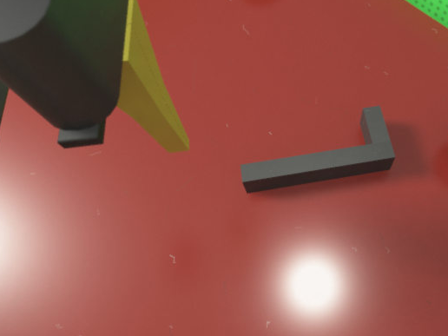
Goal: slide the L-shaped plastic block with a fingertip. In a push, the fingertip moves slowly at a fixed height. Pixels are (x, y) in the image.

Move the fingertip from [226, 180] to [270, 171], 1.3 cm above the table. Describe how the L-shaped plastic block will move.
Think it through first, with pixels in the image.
In the image, it goes mostly right.
The center of mass is at [330, 159].
The push's line passes through the center of mass.
Pushing right, through the center of mass, slides it with almost no turn.
Answer: It slides along with almost no turn.
